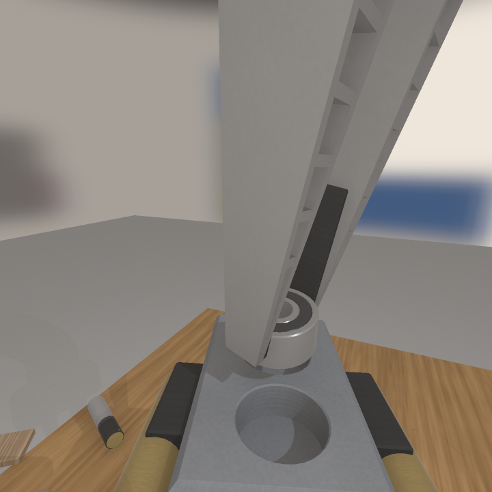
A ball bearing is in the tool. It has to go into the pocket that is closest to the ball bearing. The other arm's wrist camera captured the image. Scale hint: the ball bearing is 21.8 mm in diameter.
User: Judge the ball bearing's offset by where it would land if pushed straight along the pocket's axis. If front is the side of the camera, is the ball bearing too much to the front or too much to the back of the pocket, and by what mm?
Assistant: Too much to the front, 9.2 mm.
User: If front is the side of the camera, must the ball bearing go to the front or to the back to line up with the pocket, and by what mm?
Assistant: To the back, 9.2 mm.
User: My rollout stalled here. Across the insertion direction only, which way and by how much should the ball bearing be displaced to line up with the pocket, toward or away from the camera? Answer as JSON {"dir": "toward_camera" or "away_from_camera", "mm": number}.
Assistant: {"dir": "away_from_camera", "mm": 9.2}
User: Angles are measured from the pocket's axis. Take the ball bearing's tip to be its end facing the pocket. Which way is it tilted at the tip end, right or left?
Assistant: right
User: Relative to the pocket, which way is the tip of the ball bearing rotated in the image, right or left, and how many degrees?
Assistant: Right, 2.4 degrees
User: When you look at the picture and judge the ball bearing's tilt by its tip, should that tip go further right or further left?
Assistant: The tip should go further left.
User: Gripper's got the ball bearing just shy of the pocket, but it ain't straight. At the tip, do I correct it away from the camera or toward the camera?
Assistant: Toward
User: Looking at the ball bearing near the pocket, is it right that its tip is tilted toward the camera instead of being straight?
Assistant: No
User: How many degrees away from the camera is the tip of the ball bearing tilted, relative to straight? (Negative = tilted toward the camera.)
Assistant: 10.8°
